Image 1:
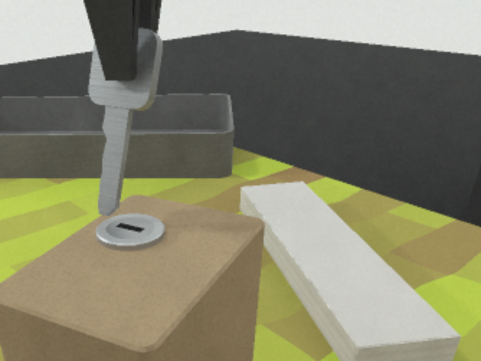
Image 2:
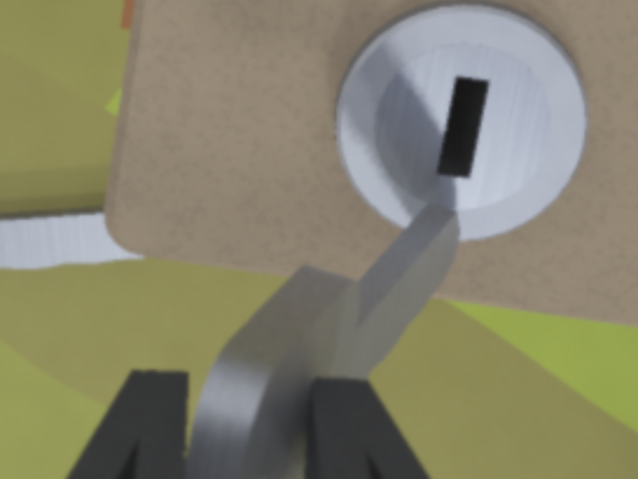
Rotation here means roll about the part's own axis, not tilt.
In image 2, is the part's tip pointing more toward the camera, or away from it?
away

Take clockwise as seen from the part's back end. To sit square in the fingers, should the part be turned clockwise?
no

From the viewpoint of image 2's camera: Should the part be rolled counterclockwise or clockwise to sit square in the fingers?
counterclockwise

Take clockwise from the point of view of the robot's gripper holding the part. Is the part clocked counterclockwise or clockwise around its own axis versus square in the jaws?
clockwise
